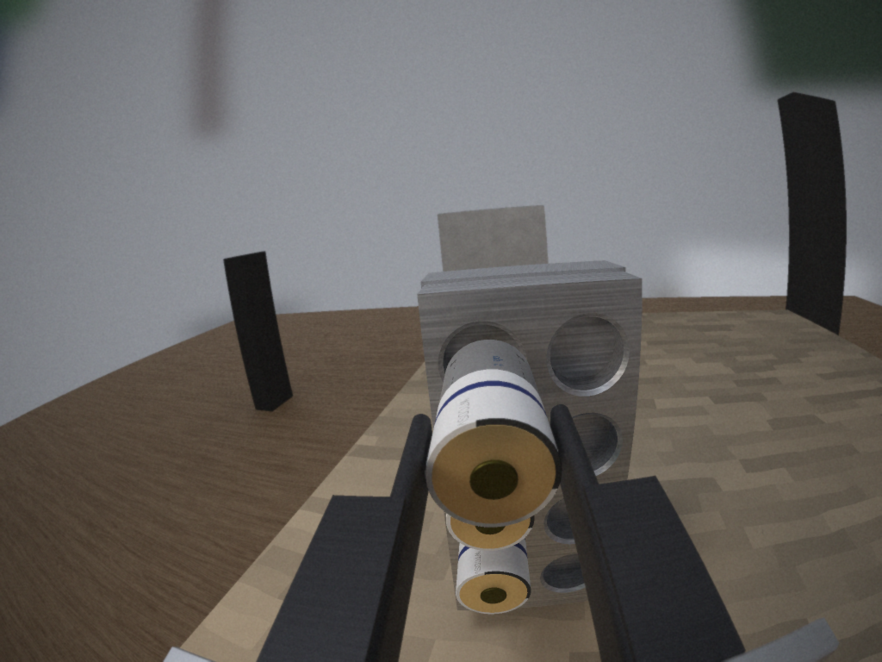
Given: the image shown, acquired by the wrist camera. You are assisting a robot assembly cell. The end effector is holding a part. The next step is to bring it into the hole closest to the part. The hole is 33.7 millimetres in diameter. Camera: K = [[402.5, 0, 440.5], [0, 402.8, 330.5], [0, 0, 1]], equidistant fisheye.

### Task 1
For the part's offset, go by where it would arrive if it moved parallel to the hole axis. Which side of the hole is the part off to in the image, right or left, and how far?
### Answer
Right, 2.0 mm
